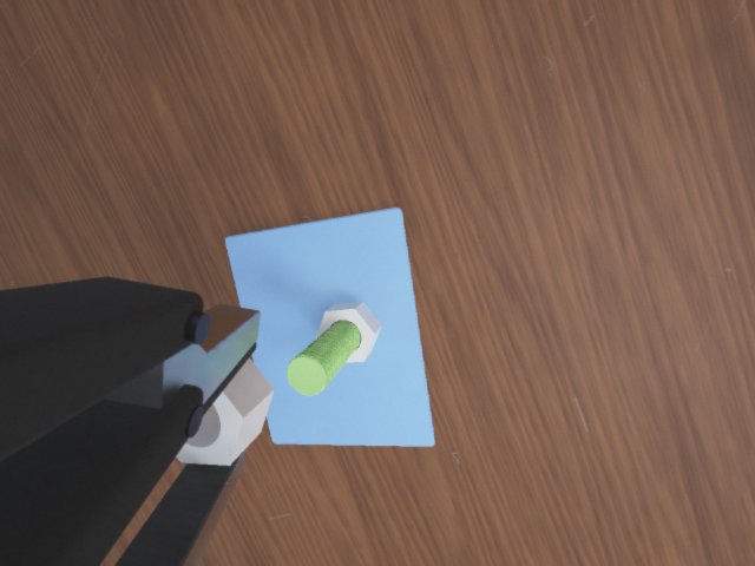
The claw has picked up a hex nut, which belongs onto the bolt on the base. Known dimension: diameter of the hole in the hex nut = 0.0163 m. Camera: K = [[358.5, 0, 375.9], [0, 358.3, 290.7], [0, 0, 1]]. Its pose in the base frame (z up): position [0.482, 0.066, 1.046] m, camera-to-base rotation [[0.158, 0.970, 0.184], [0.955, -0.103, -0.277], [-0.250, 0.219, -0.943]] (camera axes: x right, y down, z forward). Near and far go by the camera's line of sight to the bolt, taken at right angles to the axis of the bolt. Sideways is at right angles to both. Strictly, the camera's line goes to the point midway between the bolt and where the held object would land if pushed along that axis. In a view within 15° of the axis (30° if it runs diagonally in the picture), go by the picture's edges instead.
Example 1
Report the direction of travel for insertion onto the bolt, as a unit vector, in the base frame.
[0.00, 0.00, -1.00]
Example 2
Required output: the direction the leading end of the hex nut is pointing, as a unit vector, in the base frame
[-0.01, 0.02, -1.00]
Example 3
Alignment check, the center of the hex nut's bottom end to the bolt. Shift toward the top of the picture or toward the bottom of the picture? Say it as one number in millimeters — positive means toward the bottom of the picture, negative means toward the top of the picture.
12.7
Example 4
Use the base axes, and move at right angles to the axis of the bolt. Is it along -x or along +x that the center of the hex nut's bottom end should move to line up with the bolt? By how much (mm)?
10.7 mm +x
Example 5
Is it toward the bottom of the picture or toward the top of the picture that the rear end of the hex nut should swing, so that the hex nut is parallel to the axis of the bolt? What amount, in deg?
0.1 degrees up
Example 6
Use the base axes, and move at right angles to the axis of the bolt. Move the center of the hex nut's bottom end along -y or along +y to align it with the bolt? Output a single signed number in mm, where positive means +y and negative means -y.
6.9
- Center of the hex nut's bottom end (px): [228, 389]
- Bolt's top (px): [305, 376]
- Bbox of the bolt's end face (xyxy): [287, 357, 324, 395]
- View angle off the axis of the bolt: 36.5 degrees
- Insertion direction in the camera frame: [0.25, -0.22, 0.94]
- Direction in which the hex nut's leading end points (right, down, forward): [0.26, -0.23, 0.94]
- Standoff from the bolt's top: 29.9 mm
